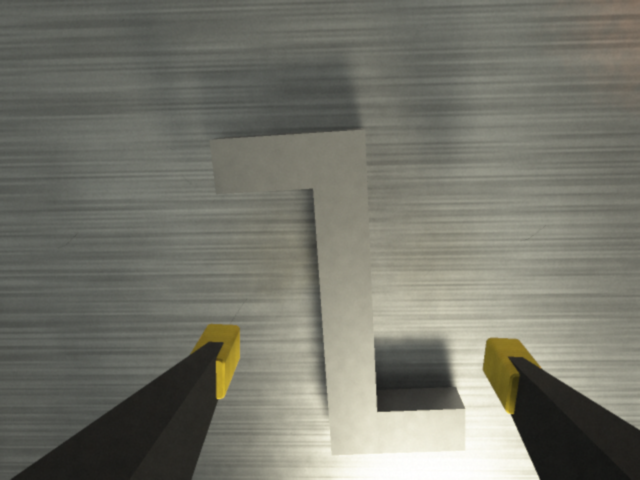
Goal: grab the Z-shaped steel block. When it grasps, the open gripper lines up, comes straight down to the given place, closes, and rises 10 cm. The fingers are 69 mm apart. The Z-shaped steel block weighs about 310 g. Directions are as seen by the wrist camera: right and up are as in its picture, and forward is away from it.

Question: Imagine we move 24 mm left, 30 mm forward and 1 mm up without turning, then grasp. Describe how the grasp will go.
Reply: It's held firmly, and lifts cleanly.

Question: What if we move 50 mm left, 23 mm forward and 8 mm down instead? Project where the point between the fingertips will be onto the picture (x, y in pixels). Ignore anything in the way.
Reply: (203, 358)

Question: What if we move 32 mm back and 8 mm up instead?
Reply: (373, 343)

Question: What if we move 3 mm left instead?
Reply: (349, 348)
